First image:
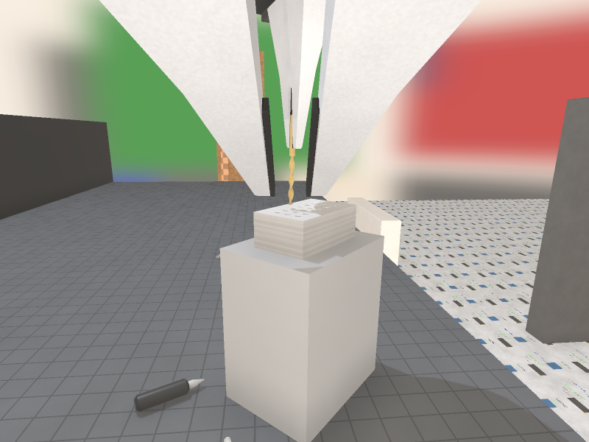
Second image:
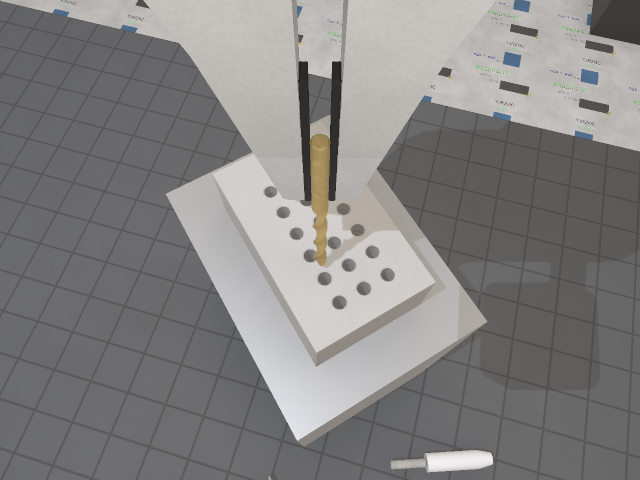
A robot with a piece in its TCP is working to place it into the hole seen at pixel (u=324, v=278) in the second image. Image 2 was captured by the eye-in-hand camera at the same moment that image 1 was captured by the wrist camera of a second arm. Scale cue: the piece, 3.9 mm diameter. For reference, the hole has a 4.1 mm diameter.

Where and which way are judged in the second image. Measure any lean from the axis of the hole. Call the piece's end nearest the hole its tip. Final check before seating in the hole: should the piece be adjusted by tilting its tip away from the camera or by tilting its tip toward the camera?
It should be adjusted by tilting its tip 1.9° away from the camera.
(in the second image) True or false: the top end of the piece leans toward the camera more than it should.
False
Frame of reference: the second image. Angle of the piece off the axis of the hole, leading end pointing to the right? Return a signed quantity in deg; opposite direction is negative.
0.7
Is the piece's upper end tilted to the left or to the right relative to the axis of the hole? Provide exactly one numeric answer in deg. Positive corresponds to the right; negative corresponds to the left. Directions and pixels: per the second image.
-0.7
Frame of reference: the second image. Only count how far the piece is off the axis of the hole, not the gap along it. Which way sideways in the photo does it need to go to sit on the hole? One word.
right
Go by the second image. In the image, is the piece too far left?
Yes
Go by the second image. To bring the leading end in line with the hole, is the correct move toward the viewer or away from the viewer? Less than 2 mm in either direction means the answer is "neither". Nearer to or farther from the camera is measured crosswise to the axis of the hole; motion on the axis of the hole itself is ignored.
Toward
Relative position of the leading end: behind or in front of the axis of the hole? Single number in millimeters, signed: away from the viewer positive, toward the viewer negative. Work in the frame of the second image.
4.0
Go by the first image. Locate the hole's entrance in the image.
[285, 210]
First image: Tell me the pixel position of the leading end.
[290, 204]
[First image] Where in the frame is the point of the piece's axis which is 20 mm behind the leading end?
[291, 174]
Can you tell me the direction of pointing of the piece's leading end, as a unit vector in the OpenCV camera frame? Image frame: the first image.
[-0.03, 0.97, 0.22]
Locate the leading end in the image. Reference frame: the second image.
[320, 261]
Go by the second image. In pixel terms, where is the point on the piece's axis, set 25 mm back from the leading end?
[320, 222]
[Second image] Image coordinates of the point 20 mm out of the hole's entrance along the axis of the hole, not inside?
[326, 253]
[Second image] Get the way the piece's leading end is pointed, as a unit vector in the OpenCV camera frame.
[0.00, 0.42, 0.91]
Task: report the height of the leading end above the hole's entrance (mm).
3.6
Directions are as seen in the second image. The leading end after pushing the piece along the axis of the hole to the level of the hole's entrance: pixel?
[319, 265]
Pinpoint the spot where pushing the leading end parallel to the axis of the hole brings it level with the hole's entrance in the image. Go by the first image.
[290, 209]
